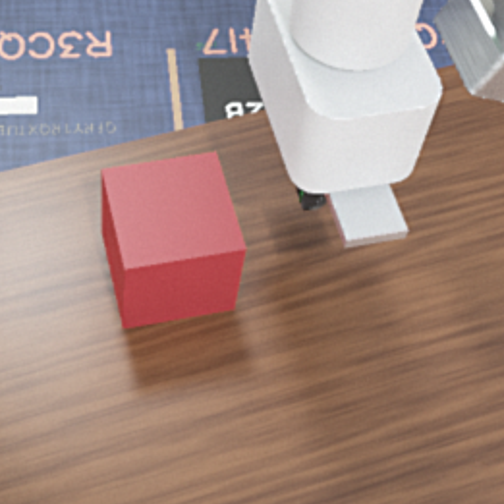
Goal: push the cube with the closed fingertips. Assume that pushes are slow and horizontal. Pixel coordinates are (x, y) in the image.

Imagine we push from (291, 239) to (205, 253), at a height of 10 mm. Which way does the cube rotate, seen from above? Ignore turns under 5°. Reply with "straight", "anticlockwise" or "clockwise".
straight
